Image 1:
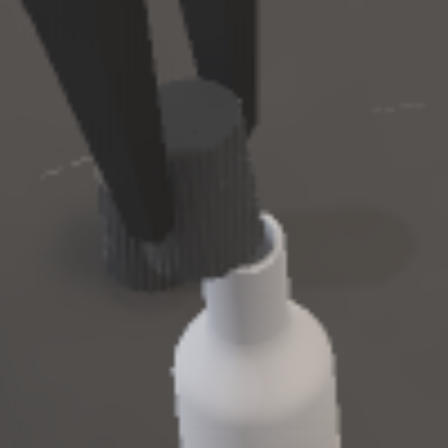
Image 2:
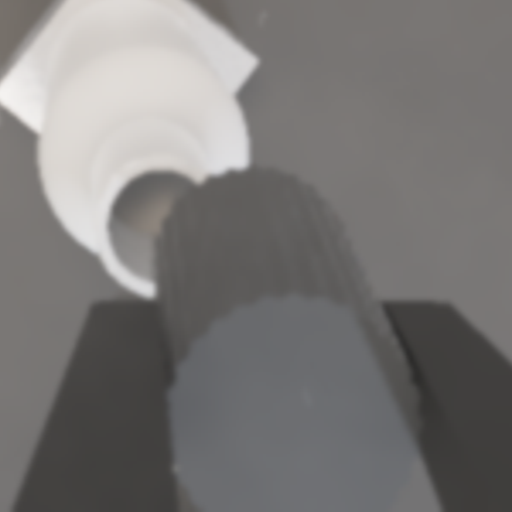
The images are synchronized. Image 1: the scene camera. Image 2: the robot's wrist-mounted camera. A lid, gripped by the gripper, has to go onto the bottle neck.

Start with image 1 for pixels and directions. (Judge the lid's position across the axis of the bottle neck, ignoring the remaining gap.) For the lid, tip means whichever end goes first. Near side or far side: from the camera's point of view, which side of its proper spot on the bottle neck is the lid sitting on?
Near side
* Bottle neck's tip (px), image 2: (161, 226)
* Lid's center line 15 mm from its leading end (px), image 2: (277, 362)
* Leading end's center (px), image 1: (204, 239)
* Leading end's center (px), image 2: (251, 265)
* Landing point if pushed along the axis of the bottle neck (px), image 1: (207, 271)
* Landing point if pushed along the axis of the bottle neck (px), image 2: (240, 240)
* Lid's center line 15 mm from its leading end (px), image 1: (188, 158)

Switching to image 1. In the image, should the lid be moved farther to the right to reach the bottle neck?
Yes

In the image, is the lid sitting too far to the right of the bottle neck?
No
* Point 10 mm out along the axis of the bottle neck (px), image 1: (237, 191)
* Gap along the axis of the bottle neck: 6.5 mm
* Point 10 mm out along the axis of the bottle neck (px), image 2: (170, 264)
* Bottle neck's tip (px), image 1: (241, 240)

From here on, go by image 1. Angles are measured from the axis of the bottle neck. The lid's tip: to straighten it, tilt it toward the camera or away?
Away, by 5°.

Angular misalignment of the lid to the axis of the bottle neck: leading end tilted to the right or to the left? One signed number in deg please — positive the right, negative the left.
5

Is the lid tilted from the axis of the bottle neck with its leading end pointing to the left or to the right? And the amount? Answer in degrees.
5° right

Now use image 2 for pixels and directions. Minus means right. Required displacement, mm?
6.8 mm

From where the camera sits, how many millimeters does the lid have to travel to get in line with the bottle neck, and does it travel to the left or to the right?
6.8 mm, to the left
